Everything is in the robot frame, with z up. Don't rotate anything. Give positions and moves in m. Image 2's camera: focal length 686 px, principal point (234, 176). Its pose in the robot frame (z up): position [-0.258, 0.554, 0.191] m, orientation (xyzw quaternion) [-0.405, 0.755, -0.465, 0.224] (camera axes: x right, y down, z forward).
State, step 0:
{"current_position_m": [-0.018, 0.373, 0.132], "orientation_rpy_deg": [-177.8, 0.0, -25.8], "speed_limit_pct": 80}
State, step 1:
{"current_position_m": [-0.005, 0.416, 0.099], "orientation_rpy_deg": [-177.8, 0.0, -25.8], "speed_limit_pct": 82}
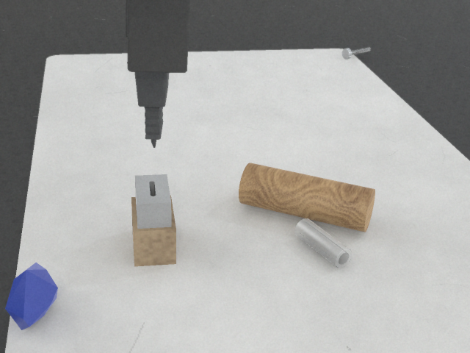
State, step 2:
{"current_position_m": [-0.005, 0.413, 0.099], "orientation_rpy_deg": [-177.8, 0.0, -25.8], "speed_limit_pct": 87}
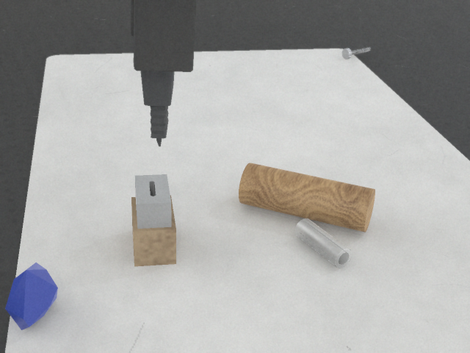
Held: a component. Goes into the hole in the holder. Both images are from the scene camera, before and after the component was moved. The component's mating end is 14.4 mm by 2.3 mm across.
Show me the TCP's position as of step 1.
[-0.005, 0.416, 0.099]
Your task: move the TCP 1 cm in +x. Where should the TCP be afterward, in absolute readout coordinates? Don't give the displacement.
[0.005, 0.413, 0.099]
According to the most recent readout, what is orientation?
[-177.8, 0.0, -25.8]
